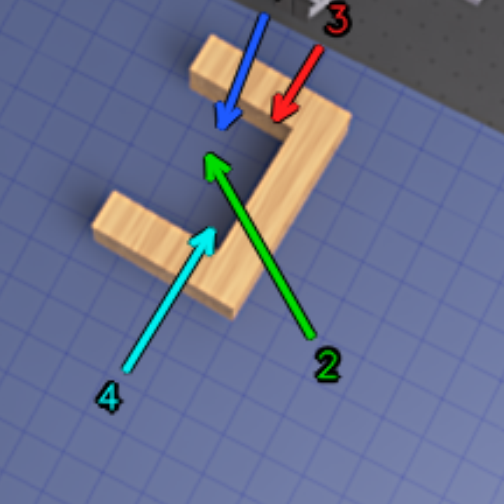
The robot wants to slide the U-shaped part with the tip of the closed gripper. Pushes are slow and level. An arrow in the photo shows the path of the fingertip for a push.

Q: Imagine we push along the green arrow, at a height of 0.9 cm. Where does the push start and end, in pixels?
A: From (311, 335) to (209, 157)

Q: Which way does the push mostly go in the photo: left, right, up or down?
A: up

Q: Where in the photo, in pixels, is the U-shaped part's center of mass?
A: (238, 187)

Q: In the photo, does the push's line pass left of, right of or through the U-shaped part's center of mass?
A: Left of it

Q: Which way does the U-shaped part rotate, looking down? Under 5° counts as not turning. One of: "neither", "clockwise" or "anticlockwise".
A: clockwise
